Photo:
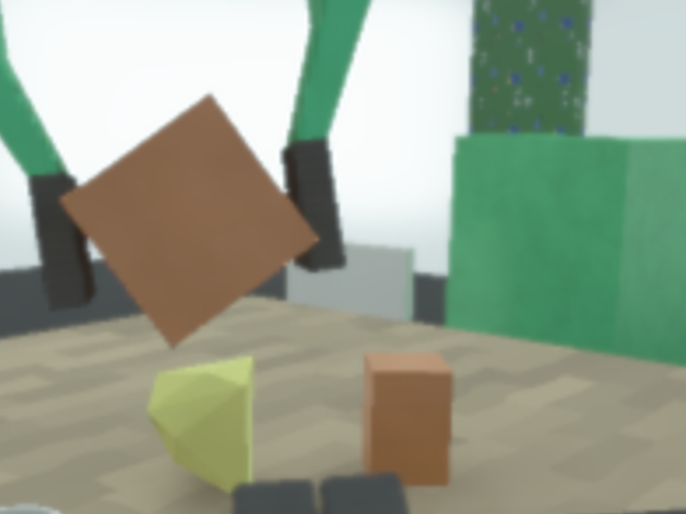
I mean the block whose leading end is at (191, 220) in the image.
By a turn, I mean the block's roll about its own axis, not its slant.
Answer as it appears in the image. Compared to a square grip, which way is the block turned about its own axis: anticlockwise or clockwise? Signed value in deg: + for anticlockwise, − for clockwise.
28
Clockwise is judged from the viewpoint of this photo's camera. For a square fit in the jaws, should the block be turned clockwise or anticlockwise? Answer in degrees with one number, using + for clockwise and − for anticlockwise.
28
